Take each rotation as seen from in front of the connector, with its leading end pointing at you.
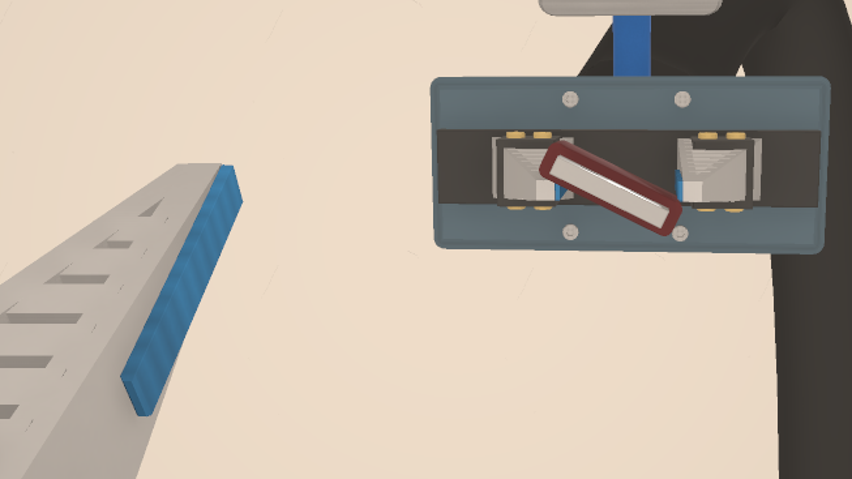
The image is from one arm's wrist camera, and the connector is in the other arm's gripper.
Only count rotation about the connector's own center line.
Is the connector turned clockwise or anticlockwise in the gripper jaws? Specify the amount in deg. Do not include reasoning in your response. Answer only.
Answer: clockwise, 26°
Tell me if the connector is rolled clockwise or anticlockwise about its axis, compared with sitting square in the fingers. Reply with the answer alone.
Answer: clockwise
